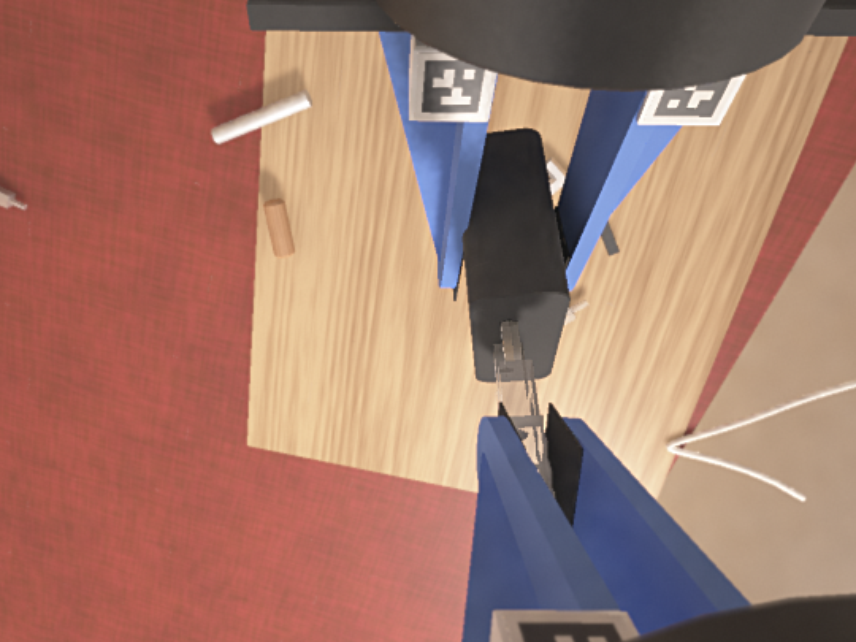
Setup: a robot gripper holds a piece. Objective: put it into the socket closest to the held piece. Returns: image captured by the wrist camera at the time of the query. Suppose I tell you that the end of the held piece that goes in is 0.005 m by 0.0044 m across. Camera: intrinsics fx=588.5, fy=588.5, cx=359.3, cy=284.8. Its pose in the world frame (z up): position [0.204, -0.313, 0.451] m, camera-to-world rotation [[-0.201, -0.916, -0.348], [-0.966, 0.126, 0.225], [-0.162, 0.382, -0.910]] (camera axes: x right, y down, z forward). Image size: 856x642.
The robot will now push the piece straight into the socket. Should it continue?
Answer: Yes. It's lined up and straight, so guide it straight in.
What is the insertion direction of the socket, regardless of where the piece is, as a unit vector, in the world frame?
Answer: [0.66, -0.01, -0.75]
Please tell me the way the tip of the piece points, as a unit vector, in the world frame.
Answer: [0.66, -0.01, -0.75]
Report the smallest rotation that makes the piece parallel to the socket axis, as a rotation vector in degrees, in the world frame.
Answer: [0, 0, 0]
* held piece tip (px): [508, 323]
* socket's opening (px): [508, 323]
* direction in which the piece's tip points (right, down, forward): [0.00, -0.89, 0.46]
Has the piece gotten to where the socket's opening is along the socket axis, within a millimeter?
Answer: yes
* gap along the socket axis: 0.2 mm
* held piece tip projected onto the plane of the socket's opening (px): [508, 323]
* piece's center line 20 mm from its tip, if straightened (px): [517, 396]
